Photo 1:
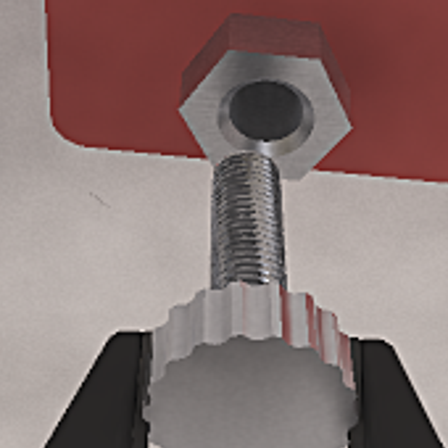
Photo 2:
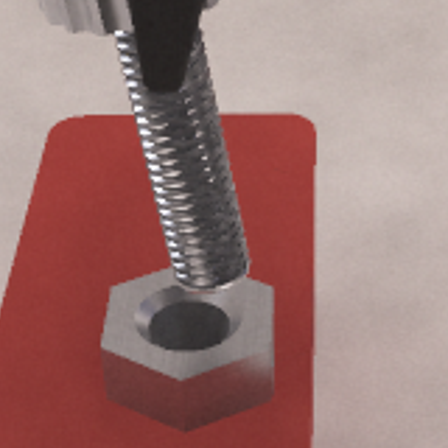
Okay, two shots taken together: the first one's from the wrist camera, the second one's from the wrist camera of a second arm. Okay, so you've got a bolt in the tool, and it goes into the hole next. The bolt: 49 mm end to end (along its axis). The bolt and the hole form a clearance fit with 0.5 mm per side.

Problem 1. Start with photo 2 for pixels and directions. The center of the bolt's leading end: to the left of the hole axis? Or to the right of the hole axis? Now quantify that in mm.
right, 3.5 mm
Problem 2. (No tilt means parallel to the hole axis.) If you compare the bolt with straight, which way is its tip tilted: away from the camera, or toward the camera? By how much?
Toward the camera, 2 degrees
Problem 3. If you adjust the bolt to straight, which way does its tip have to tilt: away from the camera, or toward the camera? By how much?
Away from the camera, 2 degrees
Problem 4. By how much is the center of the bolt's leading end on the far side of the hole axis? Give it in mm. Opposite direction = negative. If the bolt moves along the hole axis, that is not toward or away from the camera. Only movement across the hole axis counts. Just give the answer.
-2.6
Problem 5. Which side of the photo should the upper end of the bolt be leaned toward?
The right.
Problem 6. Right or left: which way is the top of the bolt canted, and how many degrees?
Left, 8 degrees
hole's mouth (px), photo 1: (265, 119)
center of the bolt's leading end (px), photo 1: (246, 178)
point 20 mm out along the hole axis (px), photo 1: (263, 211)
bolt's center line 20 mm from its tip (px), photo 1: (247, 261)
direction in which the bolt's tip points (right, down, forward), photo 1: [-0.04, -0.67, 0.74]
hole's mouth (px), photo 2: (188, 316)
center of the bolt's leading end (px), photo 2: (212, 272)
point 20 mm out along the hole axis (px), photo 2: (179, 190)
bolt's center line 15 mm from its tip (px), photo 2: (189, 172)
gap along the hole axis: 9.0 mm
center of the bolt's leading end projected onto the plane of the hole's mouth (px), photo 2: (215, 327)
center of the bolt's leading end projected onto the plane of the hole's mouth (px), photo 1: (248, 138)
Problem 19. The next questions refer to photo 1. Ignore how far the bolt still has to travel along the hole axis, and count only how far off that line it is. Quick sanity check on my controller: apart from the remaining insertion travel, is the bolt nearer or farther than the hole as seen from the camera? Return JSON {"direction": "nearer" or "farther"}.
{"direction": "farther"}
